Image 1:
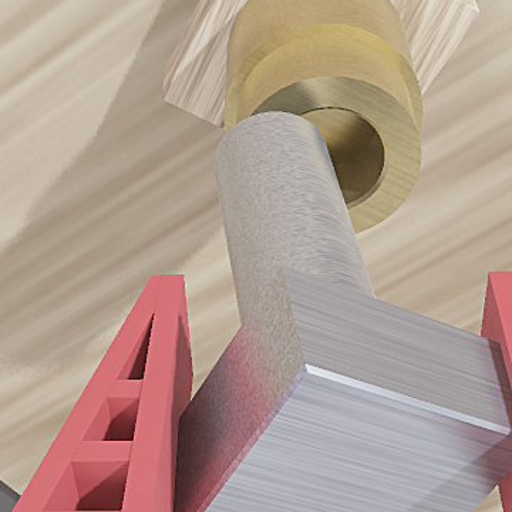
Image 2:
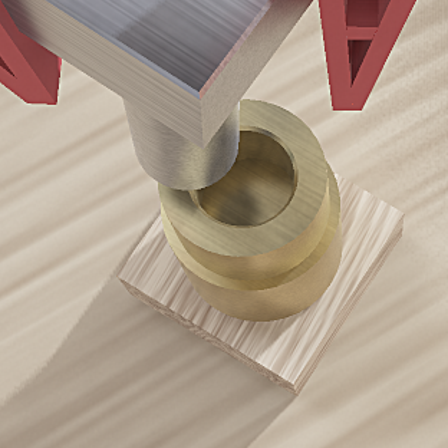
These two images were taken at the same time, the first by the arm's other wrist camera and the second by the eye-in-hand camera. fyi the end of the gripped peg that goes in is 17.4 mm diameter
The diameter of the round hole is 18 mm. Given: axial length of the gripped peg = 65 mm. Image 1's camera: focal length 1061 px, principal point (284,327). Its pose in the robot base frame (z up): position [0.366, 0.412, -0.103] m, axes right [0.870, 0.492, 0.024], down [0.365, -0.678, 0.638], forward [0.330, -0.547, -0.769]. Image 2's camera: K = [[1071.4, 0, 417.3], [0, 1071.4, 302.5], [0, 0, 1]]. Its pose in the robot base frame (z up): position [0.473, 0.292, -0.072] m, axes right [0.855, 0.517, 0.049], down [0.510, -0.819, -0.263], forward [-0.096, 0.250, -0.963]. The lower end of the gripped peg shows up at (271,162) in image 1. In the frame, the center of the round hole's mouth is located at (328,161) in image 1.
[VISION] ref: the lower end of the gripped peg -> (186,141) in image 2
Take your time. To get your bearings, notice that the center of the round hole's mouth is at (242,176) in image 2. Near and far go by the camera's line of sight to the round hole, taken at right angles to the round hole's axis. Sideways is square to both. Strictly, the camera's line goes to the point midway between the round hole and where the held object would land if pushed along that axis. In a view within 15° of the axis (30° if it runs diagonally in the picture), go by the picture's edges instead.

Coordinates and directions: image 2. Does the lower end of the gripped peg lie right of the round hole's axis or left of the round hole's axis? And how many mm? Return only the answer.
Left, 7.1 mm

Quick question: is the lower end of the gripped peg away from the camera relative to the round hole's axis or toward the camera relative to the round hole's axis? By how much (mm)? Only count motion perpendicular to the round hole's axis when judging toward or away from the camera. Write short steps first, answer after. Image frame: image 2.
Image 2: tip at (186,141), round hole at (242,176)
Image 1: tip at (271,162), round hole at (328,161)
Let g be the gap along the axis, d the offset away from image 2's camera, and s the offset to the right in image 2
s ≈ -7.1 mm
In image 2 it looks 8.1 mm out along the axis: 0.39 g + 0.92 d + 0.04 s = 8.1
In image 1 it looks -0.9 mm out along the axis: 0.52 g - 0.83 d - 0.22 s = -0.9
Solving: g = 5.9 mm, d = 6.6 mm
Answer: Away, 6.6 mm

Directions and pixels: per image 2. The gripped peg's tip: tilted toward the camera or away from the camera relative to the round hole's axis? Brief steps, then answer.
Tip at (186,141)
30 mm back along its center line: (178,64)
If it were straight, that would be at (153,55)
The difference has a component of 15.0 px toward the camera
At about 6.33 px/mm, that's 15.0 / 6.33 = 2.4 mm
Its rear end leans asin(2.4 / 30) = 5° that way, so its tip points away from the camera
Answer: Away

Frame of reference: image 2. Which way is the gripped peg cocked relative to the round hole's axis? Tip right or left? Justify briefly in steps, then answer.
Tip at (186,141)
30 mm back along its center line: (178,64)
If it were straight, that would be at (153,55)
The difference has a component of 21.1 px right
At about 7.08 px/mm, that's 21.1 / 7.08 = 3.0 mm
Its rear end leans asin(3.0 / 30) = 6° that way, so its tip points left
Answer: Left
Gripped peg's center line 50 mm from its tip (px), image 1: (329,396)
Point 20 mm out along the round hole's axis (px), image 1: (336,234)
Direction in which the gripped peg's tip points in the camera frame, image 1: [-0.15, -0.66, 0.74]
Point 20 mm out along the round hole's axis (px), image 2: (228,128)
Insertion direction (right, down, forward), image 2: [-0.05, 0.26, 0.96]
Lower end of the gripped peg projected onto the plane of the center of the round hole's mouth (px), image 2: (192,155)
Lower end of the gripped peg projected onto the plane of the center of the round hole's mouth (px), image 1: (270,142)

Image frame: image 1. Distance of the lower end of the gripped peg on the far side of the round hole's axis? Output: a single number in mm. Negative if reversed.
-4.2

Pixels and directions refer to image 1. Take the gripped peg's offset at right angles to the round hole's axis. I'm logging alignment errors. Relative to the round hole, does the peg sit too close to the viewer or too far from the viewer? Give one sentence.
It sits too close to the viewer.
